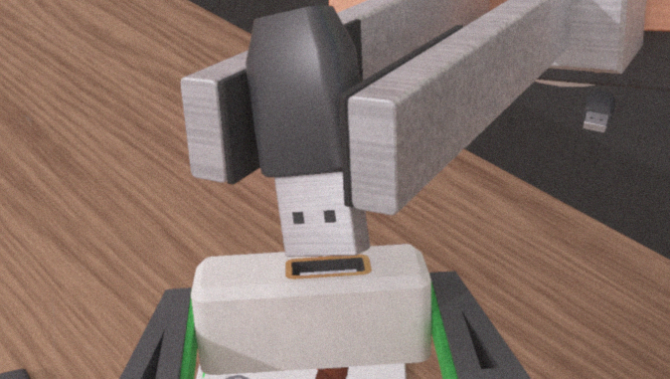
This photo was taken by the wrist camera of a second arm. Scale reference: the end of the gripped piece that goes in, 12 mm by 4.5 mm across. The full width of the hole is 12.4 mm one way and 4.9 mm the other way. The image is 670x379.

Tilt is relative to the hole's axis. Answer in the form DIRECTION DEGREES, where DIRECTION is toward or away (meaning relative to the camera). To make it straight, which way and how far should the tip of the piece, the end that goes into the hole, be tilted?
away 18
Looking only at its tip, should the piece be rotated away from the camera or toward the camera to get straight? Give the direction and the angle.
Away from the camera, 18°
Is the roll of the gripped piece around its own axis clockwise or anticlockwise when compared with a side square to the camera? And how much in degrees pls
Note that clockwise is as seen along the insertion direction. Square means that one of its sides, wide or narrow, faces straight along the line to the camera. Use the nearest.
32° clockwise
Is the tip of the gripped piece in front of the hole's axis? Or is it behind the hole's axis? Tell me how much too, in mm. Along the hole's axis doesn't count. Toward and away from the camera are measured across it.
18 mm in front
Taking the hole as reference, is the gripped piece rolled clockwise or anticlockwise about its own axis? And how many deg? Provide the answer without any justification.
32° clockwise
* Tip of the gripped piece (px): (327, 253)
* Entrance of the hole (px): (327, 266)
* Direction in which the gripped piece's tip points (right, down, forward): [0.14, 0.99, 0.03]
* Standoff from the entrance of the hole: 12 mm
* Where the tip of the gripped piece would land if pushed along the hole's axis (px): (331, 325)
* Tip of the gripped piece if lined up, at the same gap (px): (324, 201)
